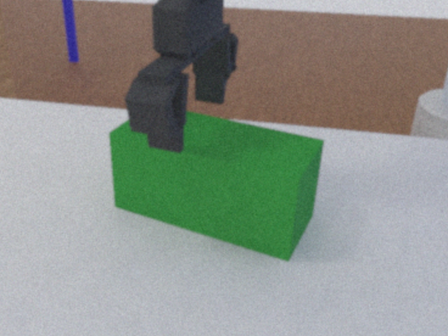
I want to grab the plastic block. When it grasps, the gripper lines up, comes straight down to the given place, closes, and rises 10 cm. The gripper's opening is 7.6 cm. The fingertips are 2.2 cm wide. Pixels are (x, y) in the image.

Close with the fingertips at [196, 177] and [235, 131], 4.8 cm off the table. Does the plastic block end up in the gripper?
Yes.
